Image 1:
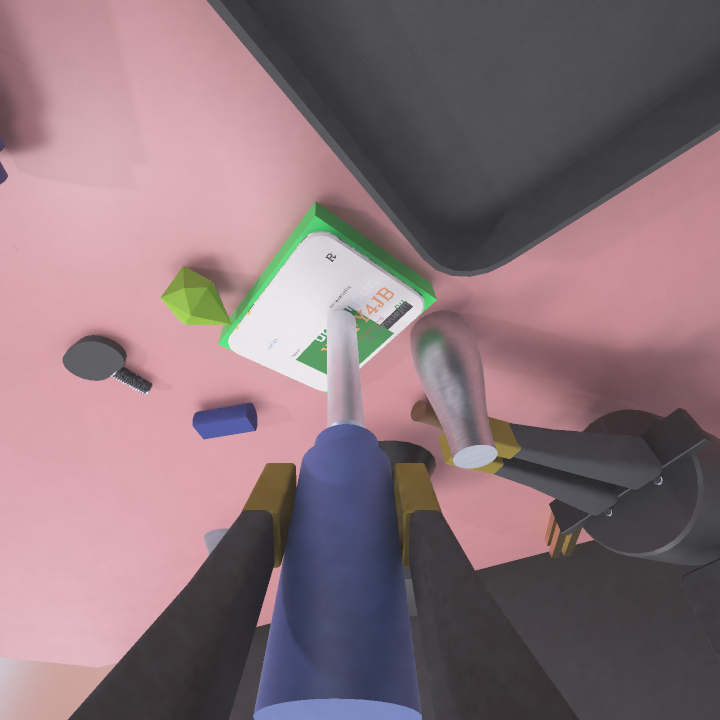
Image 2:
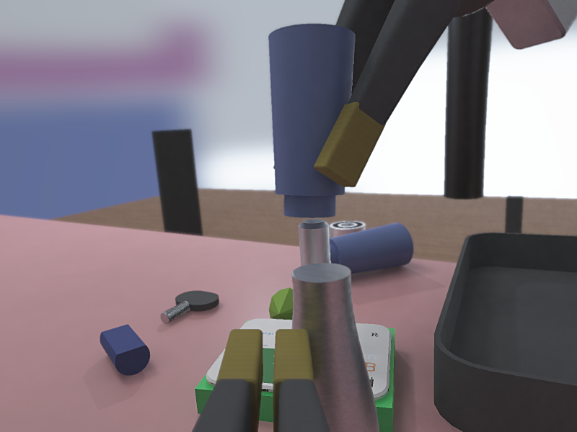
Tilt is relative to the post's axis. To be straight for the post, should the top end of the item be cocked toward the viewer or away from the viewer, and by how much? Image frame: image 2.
Toward the viewer, 6°
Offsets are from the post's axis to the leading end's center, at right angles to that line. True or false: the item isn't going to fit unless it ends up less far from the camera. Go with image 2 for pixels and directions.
False
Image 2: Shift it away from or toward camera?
Away
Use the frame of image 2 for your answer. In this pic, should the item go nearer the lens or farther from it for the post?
Farther
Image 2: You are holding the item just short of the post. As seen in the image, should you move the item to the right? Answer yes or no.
Yes
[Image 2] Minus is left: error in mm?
-1.4 mm
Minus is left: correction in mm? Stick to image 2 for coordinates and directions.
1.4 mm
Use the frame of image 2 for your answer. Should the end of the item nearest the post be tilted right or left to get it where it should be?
right
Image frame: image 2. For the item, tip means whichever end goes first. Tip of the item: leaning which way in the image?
Left
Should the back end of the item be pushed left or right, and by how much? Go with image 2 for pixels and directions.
Left, 4°
